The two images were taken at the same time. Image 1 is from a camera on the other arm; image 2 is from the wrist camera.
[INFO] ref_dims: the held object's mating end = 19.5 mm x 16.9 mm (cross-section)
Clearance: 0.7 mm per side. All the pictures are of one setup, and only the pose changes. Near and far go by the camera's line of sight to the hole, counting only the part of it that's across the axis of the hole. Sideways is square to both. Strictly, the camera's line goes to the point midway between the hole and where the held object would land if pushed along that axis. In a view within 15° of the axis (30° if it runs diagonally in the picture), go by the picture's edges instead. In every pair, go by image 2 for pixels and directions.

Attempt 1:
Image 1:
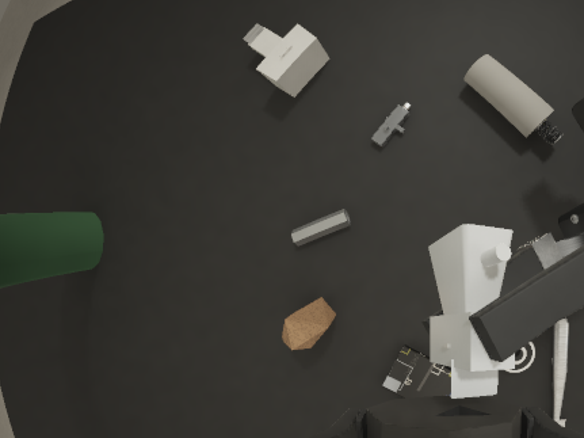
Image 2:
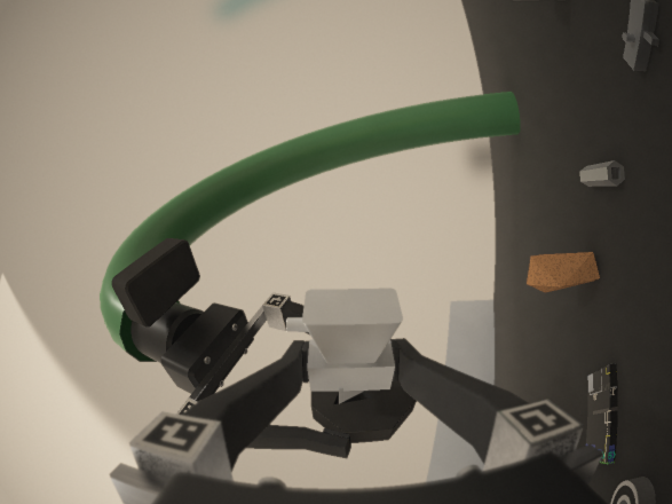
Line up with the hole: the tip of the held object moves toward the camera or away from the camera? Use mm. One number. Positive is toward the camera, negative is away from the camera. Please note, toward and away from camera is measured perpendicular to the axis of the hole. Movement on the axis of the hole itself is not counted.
-2.2

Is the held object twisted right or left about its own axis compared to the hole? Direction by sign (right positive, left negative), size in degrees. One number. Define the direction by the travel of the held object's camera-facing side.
20

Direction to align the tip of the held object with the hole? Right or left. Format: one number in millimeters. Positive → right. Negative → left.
0.8

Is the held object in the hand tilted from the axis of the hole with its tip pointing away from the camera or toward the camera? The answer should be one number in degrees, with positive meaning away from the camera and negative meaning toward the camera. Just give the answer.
0
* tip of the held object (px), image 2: (349, 388)

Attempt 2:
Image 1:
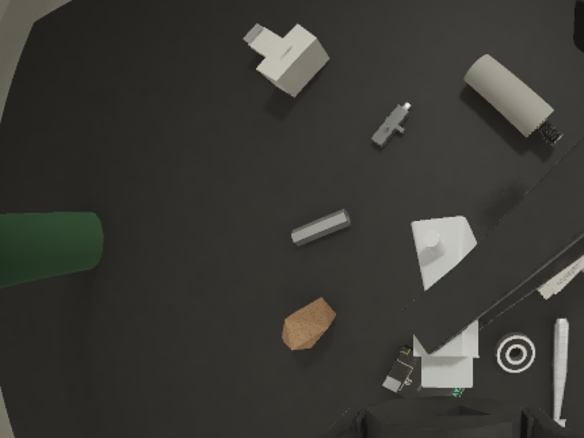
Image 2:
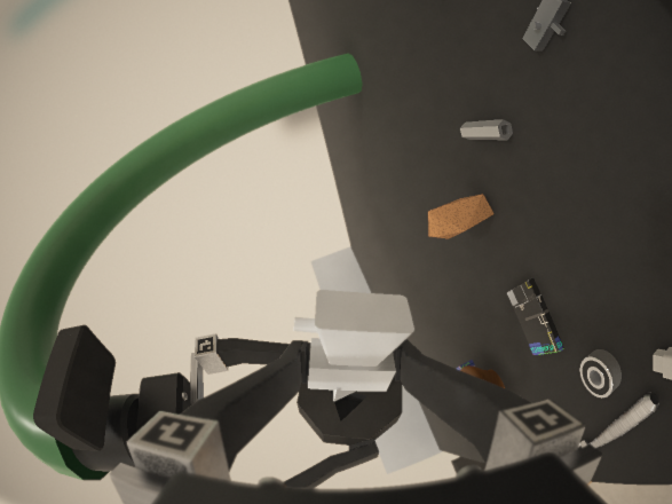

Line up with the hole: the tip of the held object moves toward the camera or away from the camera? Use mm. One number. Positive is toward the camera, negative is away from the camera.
4.4

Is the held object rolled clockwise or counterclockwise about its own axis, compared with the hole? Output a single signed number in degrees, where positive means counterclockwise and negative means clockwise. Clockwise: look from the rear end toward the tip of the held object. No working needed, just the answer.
-16

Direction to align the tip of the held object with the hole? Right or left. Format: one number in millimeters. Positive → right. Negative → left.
1.8

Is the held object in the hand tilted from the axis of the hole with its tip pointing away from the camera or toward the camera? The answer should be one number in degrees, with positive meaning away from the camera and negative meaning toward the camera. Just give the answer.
-2
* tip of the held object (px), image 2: (344, 386)

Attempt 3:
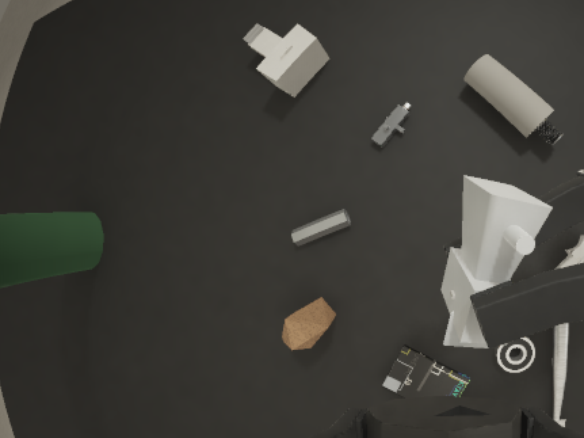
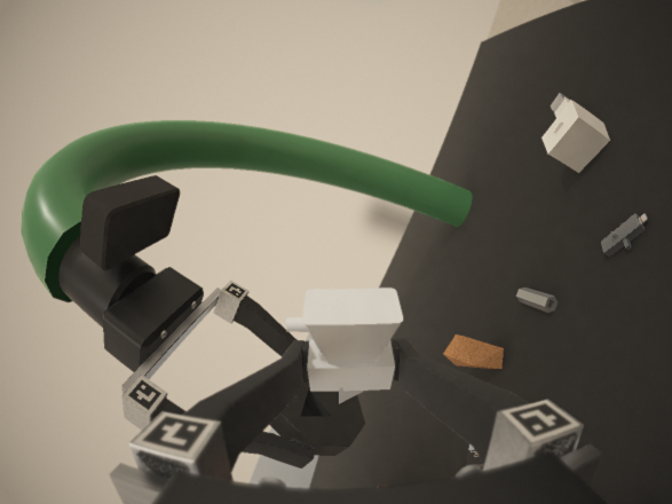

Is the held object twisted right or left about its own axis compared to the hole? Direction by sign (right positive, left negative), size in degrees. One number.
11

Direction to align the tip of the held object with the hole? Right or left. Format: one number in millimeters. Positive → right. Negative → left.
-5.7

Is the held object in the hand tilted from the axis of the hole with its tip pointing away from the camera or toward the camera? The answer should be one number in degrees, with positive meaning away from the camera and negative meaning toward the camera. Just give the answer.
26
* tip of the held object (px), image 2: (349, 388)

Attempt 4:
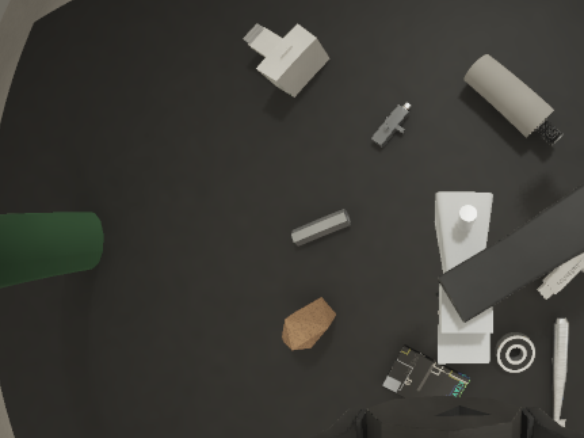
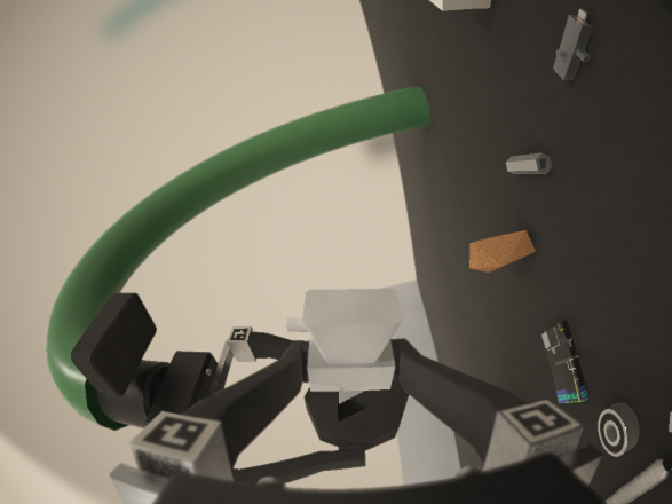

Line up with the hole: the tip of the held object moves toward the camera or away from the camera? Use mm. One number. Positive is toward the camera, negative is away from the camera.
0.0

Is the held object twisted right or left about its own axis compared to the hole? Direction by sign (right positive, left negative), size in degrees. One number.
0

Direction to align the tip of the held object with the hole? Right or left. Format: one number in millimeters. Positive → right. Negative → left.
0.0

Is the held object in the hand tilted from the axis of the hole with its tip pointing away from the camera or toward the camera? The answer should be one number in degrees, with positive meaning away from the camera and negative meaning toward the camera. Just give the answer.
0
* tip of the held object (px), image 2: (349, 388)

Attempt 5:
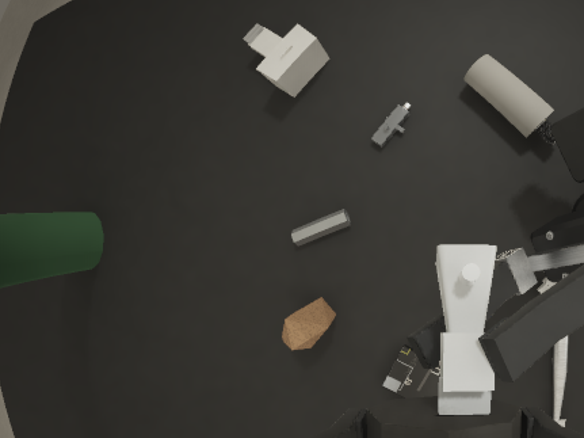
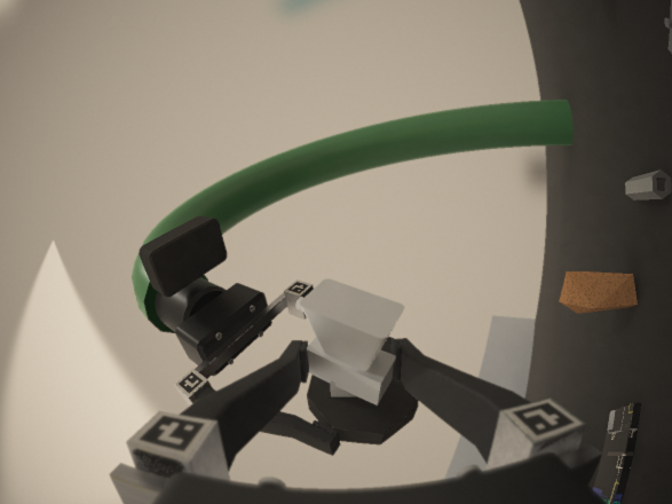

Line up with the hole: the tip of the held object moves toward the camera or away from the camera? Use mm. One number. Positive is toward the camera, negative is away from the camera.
-0.4

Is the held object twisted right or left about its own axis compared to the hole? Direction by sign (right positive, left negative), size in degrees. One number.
0

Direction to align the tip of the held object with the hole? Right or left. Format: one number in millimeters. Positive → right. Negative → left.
0.3

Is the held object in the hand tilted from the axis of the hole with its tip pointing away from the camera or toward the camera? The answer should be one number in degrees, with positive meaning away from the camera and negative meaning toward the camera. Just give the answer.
0
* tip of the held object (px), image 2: (349, 388)
